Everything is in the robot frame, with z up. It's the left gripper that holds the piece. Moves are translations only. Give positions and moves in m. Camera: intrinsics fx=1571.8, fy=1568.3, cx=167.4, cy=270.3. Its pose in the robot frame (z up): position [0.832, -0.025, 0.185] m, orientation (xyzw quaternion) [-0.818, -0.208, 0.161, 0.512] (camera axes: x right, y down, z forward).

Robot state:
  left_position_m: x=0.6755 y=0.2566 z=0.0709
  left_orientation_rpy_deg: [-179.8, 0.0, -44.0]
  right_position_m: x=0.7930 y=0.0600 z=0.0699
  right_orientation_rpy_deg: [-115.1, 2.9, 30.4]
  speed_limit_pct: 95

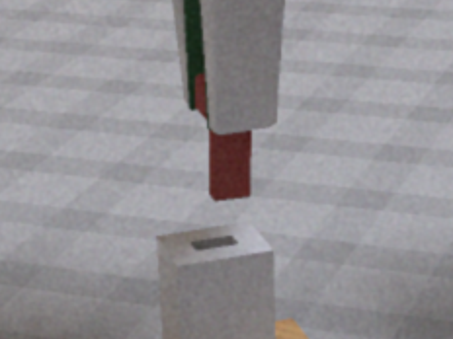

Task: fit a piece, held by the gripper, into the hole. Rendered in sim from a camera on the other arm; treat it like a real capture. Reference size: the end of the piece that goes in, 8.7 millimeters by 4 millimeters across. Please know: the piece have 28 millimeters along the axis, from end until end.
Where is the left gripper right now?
x=0.6755 y=0.2566 z=0.0709

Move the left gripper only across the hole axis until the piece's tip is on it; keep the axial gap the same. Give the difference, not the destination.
x=0.0011 y=-0.0099 z=0.0000
